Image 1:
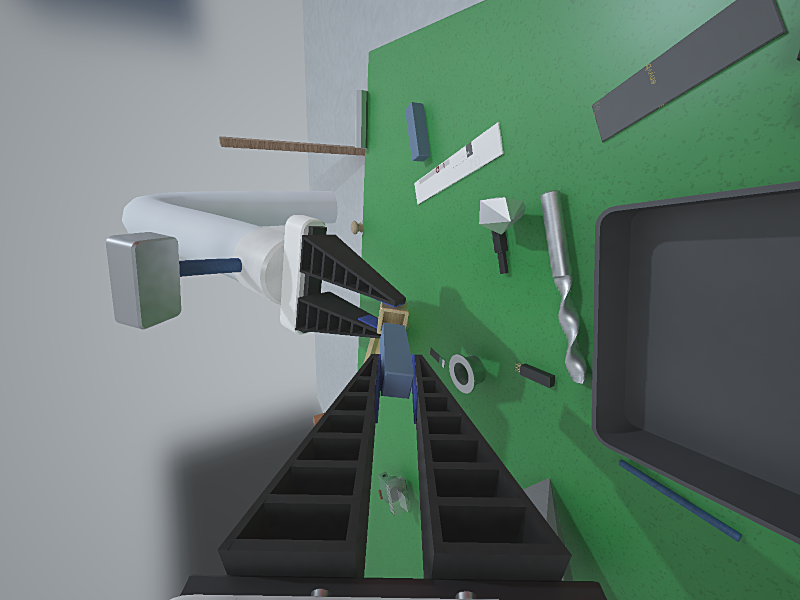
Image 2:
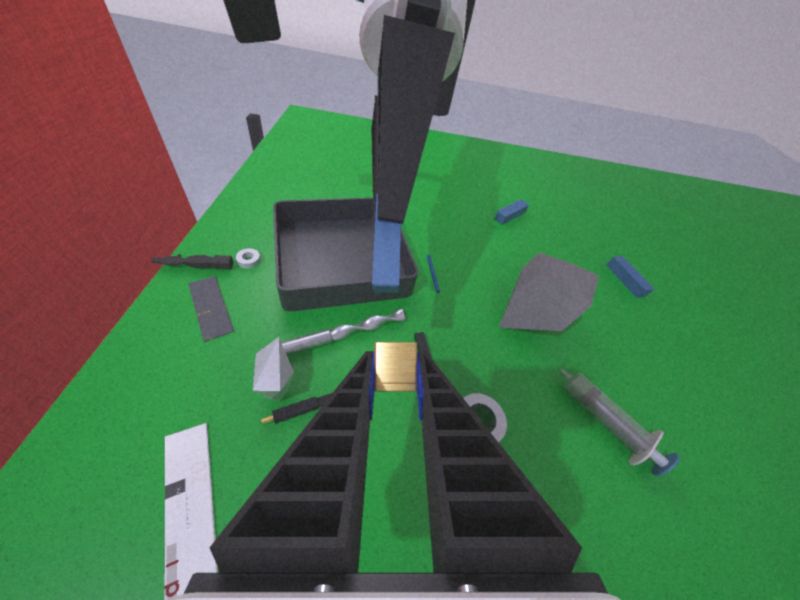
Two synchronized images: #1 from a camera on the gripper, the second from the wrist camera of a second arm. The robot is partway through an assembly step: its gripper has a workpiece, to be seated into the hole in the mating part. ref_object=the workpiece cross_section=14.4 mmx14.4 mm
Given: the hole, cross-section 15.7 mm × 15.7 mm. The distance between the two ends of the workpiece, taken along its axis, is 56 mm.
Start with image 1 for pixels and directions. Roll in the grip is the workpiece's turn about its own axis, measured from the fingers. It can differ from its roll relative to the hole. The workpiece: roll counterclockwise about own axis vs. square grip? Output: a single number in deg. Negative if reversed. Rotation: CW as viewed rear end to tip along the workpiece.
-10
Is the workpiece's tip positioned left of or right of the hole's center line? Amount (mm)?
Left, 0.4 mm
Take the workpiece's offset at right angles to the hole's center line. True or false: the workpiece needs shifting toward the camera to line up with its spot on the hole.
False
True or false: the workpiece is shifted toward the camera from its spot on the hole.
True
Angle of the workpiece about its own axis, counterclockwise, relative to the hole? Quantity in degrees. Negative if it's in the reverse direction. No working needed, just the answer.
-1
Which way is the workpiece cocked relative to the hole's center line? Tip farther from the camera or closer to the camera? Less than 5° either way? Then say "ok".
ok
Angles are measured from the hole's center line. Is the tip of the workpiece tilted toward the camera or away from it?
toward
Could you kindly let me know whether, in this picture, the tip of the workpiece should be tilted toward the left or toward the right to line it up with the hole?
The tip should be tilted toward the right.
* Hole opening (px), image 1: (392, 322)
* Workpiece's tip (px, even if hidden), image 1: (392, 333)
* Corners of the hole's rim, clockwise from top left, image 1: (384, 311), (404, 314), (401, 333), (380, 330)
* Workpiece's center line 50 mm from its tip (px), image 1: (396, 379)
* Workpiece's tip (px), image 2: (386, 289)
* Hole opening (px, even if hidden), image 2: (395, 343)
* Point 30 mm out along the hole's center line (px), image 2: (395, 289)
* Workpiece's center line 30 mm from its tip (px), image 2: (387, 239)
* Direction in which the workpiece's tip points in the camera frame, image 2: [-0.03, 0.96, -0.26]
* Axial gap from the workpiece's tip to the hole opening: 29.7 mm
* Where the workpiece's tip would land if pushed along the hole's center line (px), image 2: (385, 343)
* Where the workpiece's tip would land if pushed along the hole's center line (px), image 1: (392, 316)
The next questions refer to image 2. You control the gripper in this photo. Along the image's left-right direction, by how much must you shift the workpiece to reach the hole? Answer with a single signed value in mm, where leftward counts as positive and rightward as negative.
-5.4 mm
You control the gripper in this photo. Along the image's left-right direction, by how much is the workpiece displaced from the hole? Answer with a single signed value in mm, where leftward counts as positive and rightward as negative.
+5.4 mm
